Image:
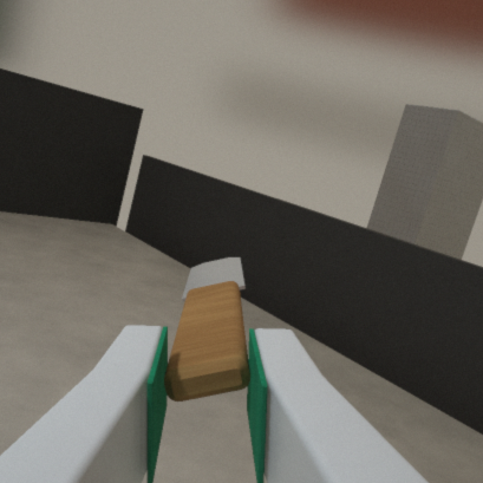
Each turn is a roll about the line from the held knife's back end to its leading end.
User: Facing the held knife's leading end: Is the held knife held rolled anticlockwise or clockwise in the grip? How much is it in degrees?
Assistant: 14° clockwise
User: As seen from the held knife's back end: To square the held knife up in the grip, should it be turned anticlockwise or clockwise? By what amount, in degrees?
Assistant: 14° clockwise
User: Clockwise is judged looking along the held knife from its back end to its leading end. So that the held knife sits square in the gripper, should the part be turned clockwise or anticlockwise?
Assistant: clockwise
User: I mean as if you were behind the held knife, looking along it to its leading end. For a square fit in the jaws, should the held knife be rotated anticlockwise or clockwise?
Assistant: clockwise
